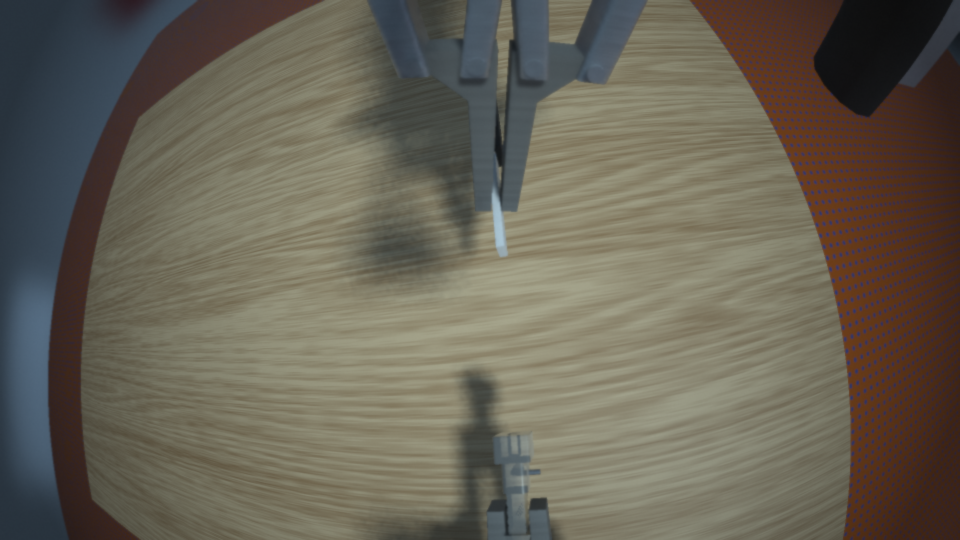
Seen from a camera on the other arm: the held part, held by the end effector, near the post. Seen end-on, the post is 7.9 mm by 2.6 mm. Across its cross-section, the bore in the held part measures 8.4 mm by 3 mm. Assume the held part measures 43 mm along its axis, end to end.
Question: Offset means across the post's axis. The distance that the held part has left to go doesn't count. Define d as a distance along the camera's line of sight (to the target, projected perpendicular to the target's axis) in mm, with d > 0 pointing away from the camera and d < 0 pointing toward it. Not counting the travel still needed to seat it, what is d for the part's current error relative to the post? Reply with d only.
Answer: 13.1

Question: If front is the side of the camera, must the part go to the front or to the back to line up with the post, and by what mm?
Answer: To the front, 13.1 mm.

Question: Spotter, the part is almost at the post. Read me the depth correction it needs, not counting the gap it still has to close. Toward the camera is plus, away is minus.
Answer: +13.1 mm

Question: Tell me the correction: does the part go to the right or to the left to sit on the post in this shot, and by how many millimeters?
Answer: To the right, 0.9 millimeters

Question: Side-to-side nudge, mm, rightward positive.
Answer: 0.9 mm

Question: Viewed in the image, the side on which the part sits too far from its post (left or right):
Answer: Left
